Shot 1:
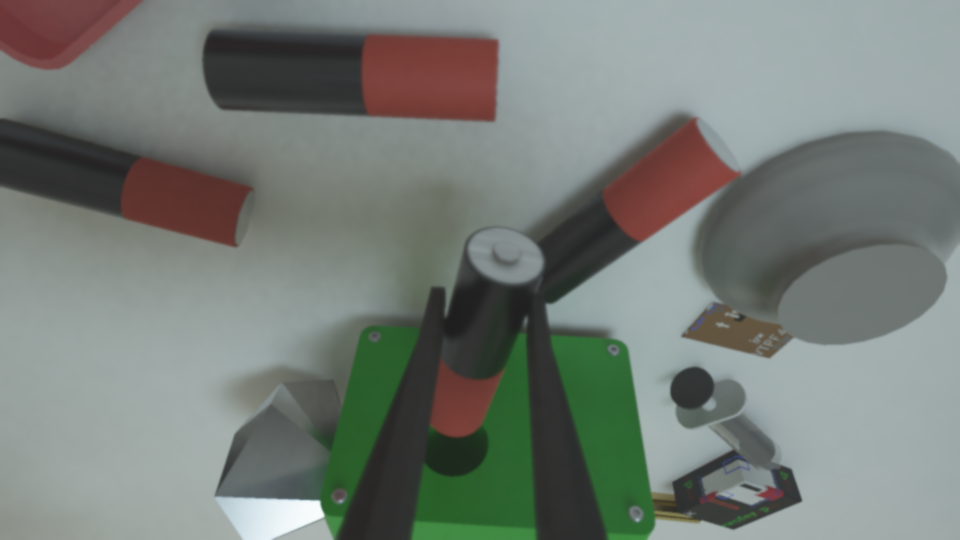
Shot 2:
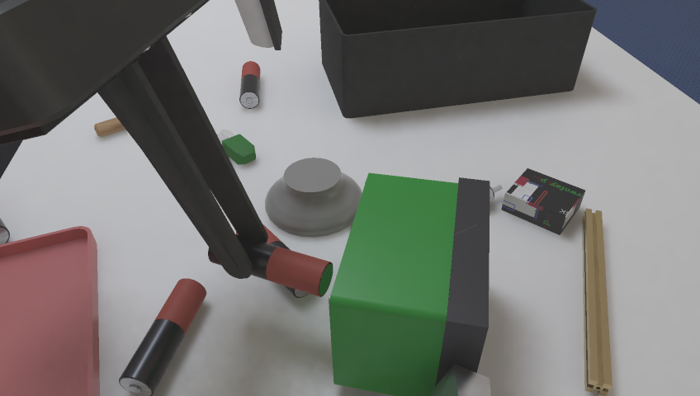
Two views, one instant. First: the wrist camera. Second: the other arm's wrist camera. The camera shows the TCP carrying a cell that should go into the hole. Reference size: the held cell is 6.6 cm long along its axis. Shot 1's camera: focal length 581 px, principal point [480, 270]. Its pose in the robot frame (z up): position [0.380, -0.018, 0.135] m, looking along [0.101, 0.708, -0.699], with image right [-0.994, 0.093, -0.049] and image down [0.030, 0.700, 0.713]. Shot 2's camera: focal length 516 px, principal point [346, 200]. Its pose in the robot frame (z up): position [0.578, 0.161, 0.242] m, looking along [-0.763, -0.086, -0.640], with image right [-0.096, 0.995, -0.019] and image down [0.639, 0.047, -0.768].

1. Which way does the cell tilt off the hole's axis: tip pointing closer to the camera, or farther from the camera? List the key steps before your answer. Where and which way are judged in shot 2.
Tip at [326, 279]
30 mm back along its center line: [274, 263]
If it were straight, that would be at [270, 270]
The difference has a component of 2.0 px farther from the camera
At about 0.57 px/mm, that's 2.0 / 0.57 = 3.5 mm
Its back end leans asin(3.5 / 30) = 7° that way, so its tip points closer to the camera
Answer: closer
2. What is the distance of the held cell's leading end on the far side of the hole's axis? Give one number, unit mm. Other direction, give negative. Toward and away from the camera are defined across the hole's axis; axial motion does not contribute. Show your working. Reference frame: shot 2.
Shot 2: tip at [326, 279], hole at [347, 275]
Shot 1: tip at [454, 408], hole at [453, 443]
Let g be the gap along the axis, d the offset away from shot 2's camera, and s the offset downward in shot 2
s ≈ 3.4 mm
In shot 2 it looks 10.5 mm out along the axis: 0.99 g - 0.15 d = 10.5
In shot 1 it looks 0.3 mm across the axis (right is positive): 0.72 d - 0.7 s = 0.3
Solving: g = 11.2 mm, d = 3.7 mm
Answer: 3.7
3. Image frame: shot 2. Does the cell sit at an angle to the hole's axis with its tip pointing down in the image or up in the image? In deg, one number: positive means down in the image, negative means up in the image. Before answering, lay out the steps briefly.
Tip at [326, 279]
30 mm back along its center line: [274, 263]
If it were straight, that would be at [270, 270]
The difference has a component of 7.7 px up in the image
At about 1.94 px/mm, that's 7.7 / 1.94 = 4.0 mm
Its back end leans asin(4.0 / 30) = 8° that way, so its tip points down in the image
Answer: 8
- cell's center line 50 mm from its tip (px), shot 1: [490, 299]
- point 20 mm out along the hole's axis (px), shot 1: [453, 407]
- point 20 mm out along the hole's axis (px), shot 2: [309, 270]
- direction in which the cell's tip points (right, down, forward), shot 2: [0.92, 0.23, -0.31]
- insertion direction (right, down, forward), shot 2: [0.98, 0.12, -0.18]
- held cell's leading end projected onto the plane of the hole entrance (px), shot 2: [348, 283]
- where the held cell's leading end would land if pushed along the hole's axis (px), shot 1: [454, 427]
